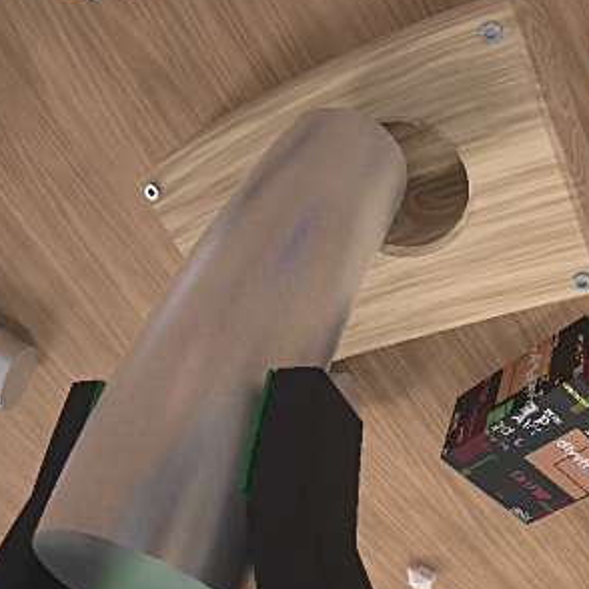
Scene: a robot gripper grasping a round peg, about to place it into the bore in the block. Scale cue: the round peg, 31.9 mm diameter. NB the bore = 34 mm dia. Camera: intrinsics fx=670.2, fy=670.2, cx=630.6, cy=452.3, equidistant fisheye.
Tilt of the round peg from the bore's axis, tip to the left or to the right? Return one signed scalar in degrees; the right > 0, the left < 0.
0
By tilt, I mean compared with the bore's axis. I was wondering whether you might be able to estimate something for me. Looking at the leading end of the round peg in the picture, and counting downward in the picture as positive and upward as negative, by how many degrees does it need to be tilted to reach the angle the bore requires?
+7°
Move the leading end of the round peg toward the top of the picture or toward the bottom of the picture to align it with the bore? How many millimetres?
Down, 11 mm
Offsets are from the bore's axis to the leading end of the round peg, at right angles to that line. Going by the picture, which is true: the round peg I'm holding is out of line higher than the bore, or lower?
higher
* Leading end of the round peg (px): (338, 171)
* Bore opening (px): (398, 190)
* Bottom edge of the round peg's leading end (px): (355, 229)
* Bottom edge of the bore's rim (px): (410, 250)
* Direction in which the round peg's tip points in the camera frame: [0.00, -0.80, 0.60]
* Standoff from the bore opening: 13 mm
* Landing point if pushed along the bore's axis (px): (358, 150)
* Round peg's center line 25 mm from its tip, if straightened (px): (291, 224)
